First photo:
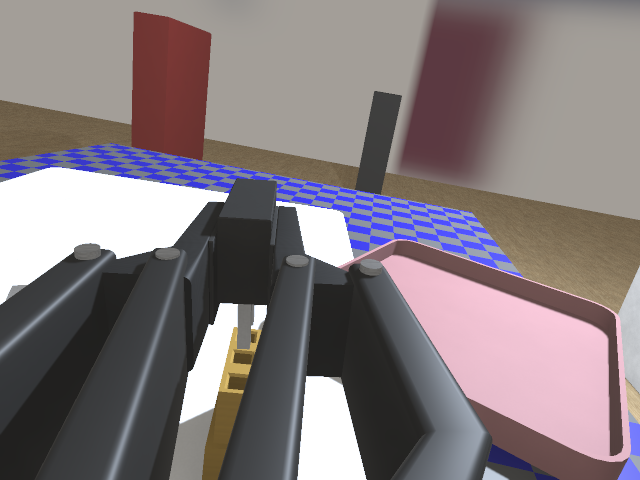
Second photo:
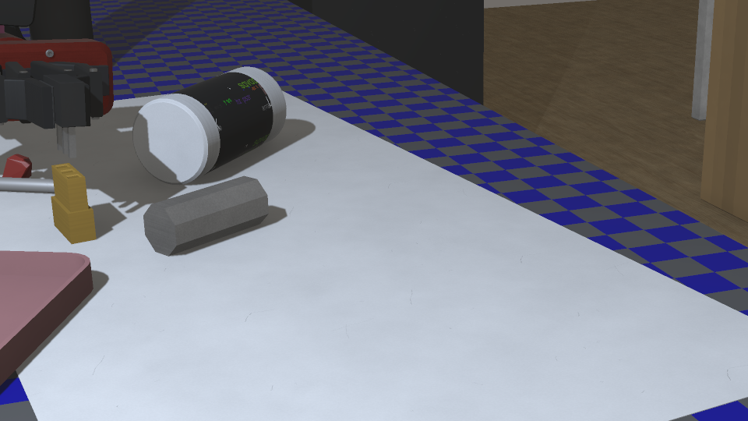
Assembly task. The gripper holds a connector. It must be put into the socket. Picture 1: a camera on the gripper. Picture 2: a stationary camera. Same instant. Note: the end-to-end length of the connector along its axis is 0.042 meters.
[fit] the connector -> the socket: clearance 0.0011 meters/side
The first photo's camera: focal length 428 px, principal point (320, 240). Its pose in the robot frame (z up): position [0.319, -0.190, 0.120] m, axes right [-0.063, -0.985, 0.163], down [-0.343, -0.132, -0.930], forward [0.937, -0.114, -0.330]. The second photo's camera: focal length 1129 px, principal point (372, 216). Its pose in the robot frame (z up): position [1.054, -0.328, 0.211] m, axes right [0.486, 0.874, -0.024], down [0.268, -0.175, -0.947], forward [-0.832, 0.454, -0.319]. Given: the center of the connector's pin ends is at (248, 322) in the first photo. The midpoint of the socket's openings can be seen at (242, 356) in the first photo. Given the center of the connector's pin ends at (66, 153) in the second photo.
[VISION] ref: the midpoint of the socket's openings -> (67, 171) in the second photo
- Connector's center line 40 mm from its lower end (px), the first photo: (251, 202)
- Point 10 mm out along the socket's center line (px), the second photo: (65, 153)
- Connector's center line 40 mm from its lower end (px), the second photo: (63, 81)
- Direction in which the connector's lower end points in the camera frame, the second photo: [-0.02, 0.97, 0.24]
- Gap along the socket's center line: 11.0 mm
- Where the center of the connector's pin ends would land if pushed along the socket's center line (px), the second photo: (68, 172)
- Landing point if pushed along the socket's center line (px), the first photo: (244, 351)
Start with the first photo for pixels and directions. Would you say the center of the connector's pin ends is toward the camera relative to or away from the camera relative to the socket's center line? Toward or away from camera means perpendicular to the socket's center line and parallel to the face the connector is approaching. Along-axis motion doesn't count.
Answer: Away
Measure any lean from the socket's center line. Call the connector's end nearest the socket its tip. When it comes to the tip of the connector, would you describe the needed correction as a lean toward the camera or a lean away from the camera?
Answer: Toward
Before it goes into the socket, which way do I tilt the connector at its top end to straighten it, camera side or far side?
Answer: Far side
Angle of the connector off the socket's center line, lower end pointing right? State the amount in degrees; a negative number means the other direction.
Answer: 5
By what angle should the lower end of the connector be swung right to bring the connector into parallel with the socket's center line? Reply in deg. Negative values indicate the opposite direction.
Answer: -5
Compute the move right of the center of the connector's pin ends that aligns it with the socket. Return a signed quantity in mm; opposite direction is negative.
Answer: -0.3
